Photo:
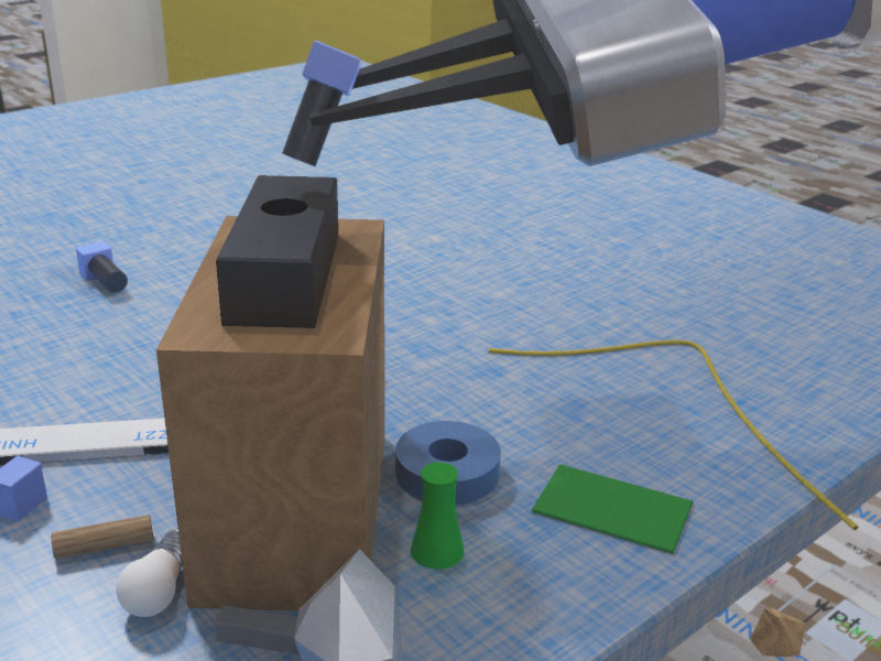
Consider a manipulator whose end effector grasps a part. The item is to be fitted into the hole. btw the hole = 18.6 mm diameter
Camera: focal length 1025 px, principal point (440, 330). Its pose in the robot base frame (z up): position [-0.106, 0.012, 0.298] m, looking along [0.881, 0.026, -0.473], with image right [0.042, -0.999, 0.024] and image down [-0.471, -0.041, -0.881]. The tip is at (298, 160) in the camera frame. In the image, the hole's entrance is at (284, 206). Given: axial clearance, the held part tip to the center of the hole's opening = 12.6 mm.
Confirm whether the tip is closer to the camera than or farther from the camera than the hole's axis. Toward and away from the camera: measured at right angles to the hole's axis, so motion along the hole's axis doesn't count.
Farther
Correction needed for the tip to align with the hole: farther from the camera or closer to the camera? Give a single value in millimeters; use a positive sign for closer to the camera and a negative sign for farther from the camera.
19.4
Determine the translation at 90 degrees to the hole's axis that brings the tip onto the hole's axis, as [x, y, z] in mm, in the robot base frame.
[-20.3, 2.9, 0.0]
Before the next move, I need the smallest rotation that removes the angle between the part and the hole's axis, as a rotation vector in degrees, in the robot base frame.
[-20, -21, 0]
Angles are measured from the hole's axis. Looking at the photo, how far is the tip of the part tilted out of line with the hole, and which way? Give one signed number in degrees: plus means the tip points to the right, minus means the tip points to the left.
-23°
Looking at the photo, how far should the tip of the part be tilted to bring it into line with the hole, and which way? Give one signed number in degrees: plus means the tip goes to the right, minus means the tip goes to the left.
23°
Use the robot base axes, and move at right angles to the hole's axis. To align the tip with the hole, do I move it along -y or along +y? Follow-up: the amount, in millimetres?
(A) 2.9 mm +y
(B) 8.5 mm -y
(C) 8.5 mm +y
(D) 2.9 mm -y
A
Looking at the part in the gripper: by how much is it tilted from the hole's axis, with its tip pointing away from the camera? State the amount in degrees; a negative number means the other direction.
-18
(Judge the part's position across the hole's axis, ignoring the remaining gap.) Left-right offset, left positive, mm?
-6.6 mm
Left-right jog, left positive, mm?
6.6 mm
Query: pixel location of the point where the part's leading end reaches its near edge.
(300, 161)
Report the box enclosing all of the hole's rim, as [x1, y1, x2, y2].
[260, 198, 307, 215]
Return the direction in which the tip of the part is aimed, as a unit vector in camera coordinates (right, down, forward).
[-0.37, 0.92, 0.12]
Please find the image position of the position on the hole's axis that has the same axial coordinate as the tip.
(282, 176)
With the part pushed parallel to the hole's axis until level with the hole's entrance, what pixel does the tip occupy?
(299, 189)
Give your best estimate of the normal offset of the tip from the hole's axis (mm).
20.5 mm
